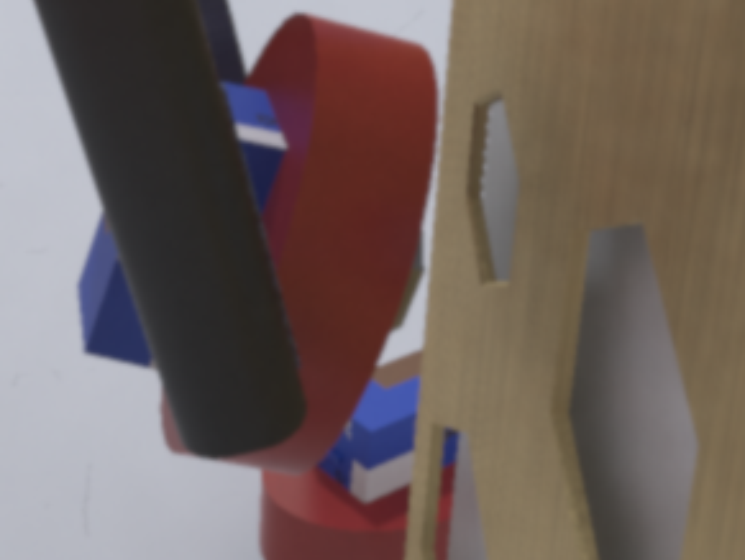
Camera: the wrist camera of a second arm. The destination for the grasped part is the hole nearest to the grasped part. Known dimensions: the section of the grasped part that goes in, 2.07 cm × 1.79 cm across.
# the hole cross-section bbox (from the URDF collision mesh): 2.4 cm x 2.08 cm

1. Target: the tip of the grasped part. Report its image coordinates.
(400, 271)
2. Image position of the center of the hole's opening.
(490, 190)
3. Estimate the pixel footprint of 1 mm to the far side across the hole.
2.1
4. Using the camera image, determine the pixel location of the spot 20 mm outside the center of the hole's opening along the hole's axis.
(317, 192)
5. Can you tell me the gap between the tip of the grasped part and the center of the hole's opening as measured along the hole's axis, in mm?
10
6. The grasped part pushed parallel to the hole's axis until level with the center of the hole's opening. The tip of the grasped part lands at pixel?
(485, 269)
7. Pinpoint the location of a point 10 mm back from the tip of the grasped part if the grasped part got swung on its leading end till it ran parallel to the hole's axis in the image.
(314, 273)
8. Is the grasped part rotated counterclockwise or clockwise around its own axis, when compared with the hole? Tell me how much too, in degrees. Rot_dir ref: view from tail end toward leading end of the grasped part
1 deg clockwise
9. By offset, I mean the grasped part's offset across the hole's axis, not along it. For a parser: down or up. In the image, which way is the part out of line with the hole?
down
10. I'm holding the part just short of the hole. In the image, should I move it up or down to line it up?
up
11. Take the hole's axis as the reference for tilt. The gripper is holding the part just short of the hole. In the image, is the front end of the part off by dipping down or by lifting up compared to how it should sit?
down
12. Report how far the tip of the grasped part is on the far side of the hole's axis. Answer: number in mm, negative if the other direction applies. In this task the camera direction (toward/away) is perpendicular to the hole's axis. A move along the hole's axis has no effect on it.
3
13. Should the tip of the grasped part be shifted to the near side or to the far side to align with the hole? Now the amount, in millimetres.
3 mm to the near side
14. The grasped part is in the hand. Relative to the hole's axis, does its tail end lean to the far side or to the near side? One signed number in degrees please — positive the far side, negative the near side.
-10
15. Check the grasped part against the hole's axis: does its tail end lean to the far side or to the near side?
near side
